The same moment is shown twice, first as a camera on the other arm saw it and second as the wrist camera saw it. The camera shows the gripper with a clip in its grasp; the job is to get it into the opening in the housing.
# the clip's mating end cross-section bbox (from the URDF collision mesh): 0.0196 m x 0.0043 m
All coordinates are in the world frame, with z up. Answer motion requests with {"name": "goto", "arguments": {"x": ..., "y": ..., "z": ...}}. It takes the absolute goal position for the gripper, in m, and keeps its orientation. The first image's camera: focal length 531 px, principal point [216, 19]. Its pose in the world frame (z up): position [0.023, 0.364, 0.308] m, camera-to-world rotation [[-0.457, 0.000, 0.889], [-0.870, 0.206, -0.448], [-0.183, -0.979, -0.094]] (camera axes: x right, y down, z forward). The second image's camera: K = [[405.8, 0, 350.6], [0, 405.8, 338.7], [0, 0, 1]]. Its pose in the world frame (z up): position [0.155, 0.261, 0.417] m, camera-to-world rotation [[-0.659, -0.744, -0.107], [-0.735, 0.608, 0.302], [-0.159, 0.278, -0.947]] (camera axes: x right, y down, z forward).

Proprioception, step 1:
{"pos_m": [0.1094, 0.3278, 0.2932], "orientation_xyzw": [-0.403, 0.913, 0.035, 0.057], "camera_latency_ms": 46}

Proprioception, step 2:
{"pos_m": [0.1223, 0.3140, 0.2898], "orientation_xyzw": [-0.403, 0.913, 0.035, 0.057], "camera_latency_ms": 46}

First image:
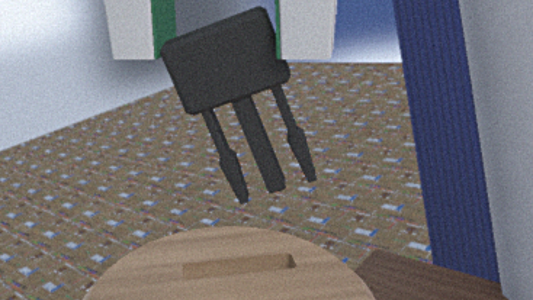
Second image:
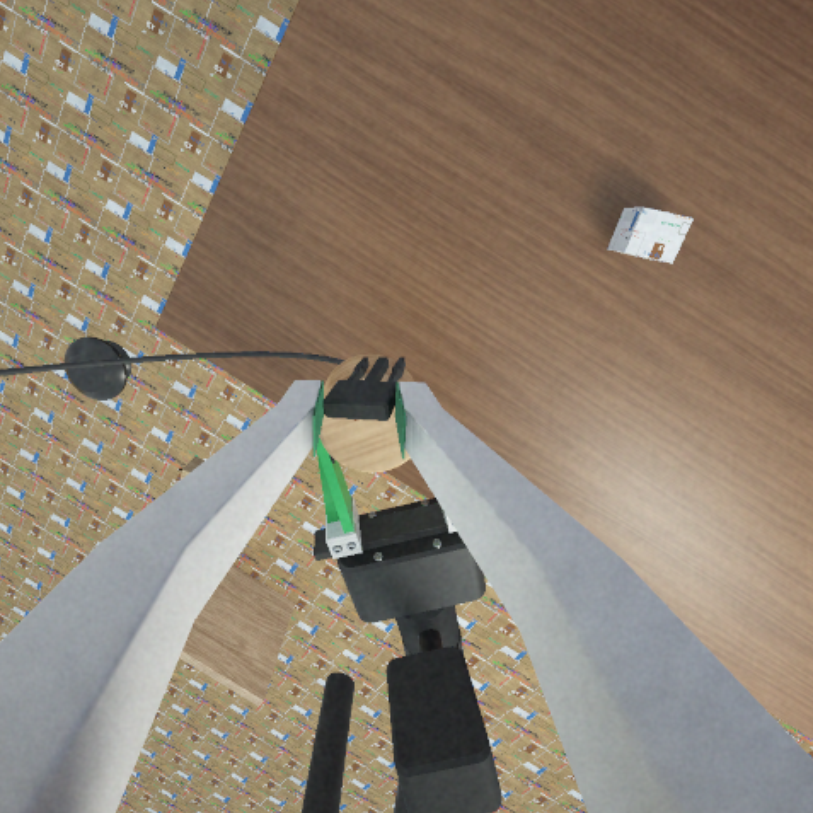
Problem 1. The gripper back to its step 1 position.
{"name": "goto", "arguments": {"x": 0.1094, "y": 0.3278, "z": 0.2932}}
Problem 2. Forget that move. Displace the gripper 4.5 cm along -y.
{"name": "goto", "arguments": {"x": 0.1223, "y": 0.2690, "z": 0.2898}}
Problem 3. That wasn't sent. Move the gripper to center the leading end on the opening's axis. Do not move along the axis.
{"name": "goto", "arguments": {"x": 0.1074, "y": 0.3325, "z": 0.2910}}
